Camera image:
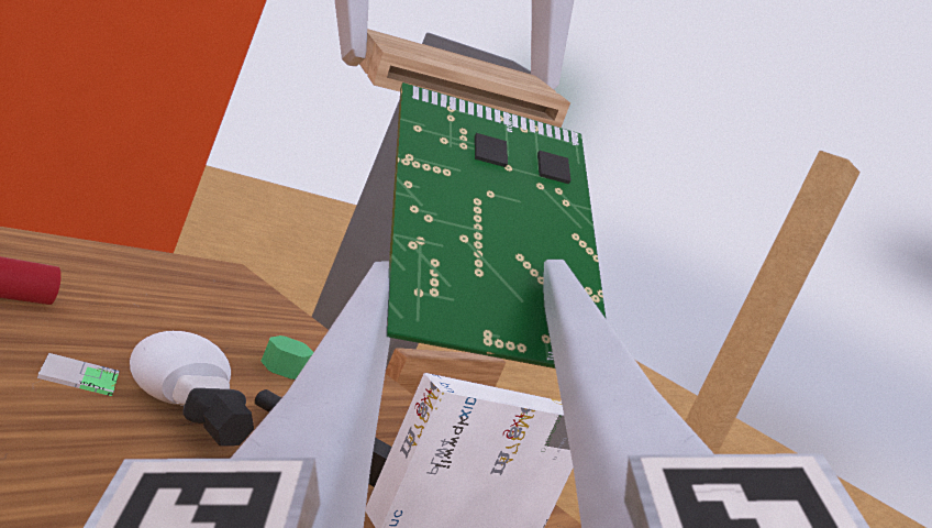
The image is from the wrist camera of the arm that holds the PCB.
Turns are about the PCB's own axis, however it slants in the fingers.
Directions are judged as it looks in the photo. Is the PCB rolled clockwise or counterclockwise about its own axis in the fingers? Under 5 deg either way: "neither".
Clockwise
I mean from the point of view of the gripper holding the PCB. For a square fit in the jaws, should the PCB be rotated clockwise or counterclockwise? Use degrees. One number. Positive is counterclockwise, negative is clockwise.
21.8
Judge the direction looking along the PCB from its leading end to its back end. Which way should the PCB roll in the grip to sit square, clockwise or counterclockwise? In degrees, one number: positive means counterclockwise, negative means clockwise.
-21.8
